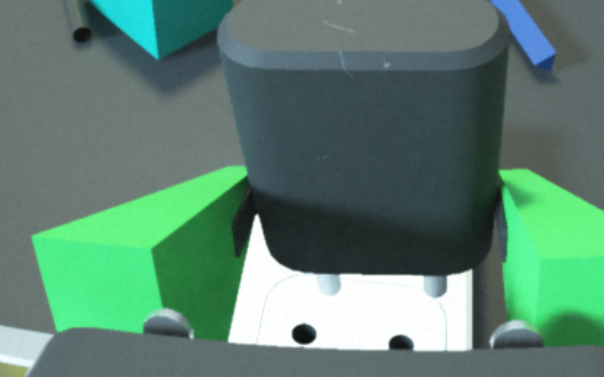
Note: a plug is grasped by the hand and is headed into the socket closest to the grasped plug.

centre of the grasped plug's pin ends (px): (382, 289)
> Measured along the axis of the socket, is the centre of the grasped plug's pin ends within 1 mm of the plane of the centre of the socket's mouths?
no
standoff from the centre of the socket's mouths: 16 mm
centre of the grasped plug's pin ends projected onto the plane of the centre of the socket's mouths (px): (376, 333)
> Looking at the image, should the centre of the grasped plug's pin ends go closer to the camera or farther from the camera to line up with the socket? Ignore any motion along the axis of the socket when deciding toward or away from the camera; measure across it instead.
closer
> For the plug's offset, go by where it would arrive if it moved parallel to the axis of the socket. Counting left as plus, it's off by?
-5 mm
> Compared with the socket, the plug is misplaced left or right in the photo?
Right
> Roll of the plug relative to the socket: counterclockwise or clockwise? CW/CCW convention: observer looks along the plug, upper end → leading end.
counterclockwise
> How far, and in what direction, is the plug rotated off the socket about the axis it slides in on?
2 degrees counterclockwise
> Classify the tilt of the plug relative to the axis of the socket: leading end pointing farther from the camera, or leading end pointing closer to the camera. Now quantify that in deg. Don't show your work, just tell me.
farther, 1°
